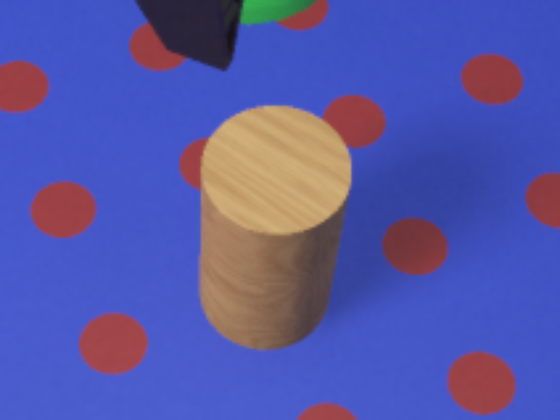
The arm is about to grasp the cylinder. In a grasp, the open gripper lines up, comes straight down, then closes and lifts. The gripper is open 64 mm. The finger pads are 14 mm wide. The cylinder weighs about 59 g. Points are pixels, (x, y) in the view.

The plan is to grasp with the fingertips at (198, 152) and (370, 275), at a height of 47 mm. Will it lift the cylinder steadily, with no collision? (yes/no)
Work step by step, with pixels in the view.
Way in: clear.
The fingers overlap it by 26 mm from their tips.
Width at the pads: 40 mm
Once gripped, the pads press on it head-on.
Weight: about 59 g
Center of mass: (270, 234), 3 mm horizontally from the middle of where it's gripped
The pads can hold that.
Answer: yes
